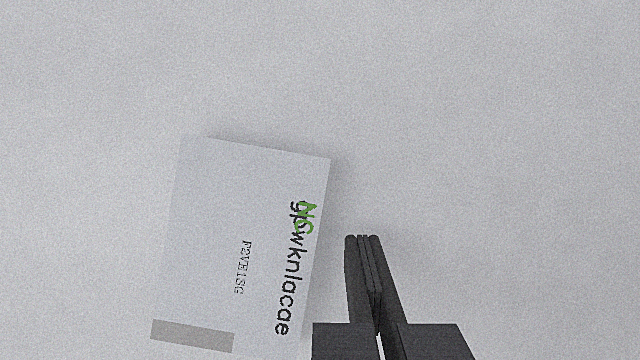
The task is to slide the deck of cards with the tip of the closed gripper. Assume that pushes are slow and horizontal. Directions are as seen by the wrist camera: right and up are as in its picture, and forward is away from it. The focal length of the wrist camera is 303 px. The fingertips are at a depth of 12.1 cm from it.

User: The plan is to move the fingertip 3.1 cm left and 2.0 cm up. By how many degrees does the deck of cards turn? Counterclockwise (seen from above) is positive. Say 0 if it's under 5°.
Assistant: 23
